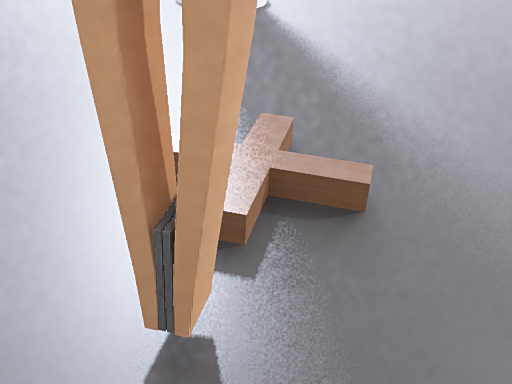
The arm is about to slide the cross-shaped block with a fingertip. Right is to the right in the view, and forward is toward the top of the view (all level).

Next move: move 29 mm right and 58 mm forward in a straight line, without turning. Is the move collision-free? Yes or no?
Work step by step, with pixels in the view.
Path of the gripper's tip: (179, 308) to (269, 208)
Height above the table: 8 mm to 8 mm
After 39 mm, a finger hits the cross-shaped block at (245, 226).
Answer: No
